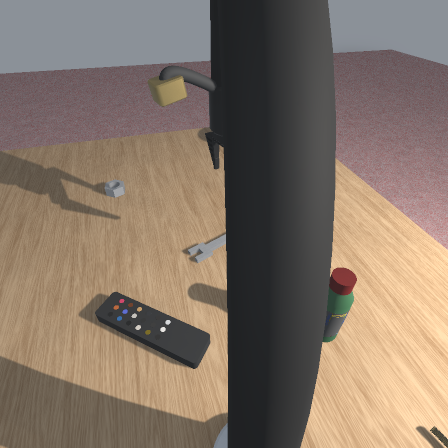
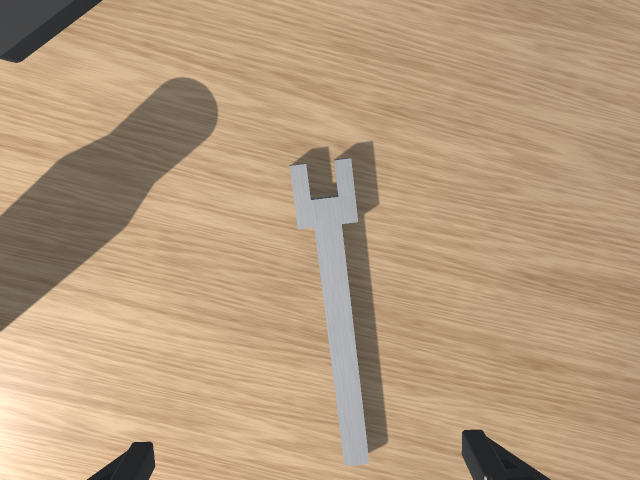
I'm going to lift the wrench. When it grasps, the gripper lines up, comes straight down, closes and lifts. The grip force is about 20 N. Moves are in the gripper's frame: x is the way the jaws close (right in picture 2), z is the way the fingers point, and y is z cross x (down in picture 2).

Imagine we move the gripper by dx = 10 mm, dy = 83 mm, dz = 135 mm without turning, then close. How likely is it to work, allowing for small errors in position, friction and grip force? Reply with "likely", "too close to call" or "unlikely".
likely
